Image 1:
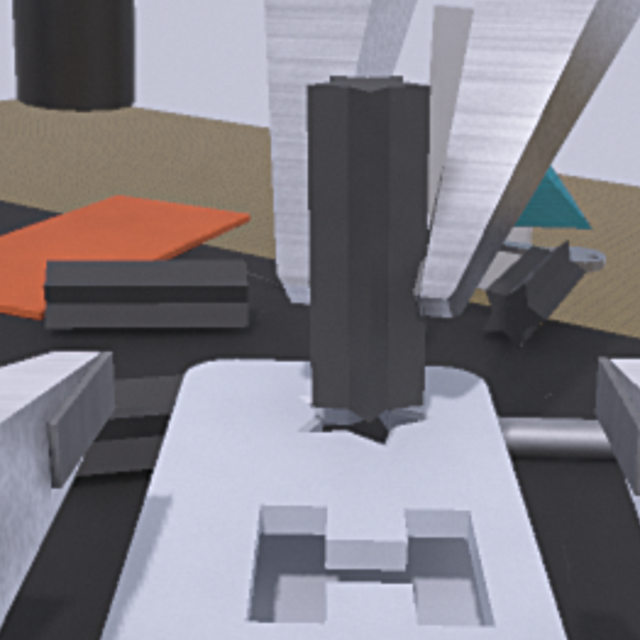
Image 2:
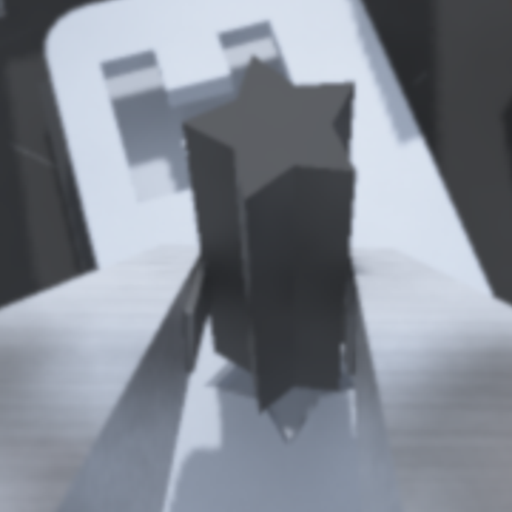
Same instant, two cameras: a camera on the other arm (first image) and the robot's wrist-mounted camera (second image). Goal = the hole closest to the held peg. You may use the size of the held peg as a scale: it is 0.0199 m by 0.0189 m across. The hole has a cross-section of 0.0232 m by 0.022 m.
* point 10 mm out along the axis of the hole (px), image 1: [363, 363]
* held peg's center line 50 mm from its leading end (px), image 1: [368, 118]
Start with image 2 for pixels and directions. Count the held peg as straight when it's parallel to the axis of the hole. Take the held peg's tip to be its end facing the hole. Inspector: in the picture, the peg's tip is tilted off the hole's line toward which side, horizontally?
Left
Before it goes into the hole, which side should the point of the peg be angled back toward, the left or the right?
It should be angled back toward the right.
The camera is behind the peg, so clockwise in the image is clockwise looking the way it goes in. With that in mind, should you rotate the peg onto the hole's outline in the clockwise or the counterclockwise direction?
Rotate it in the counterclockwise direction.
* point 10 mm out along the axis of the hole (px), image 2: [287, 331]
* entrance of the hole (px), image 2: [290, 361]
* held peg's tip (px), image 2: [283, 353]
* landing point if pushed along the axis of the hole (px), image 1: [366, 415]
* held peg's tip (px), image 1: [367, 399]
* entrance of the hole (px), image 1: [360, 415]
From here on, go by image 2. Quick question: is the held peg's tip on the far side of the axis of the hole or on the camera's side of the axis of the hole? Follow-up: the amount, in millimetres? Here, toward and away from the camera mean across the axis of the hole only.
camera's side, 0.1 mm
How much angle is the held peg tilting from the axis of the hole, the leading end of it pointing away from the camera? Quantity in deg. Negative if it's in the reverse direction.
0
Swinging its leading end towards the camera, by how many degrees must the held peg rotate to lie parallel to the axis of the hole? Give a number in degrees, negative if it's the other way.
0
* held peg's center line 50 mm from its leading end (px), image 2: [279, 155]
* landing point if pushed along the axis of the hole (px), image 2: [284, 362]
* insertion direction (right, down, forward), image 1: [-0.05, 0.93, 0.36]
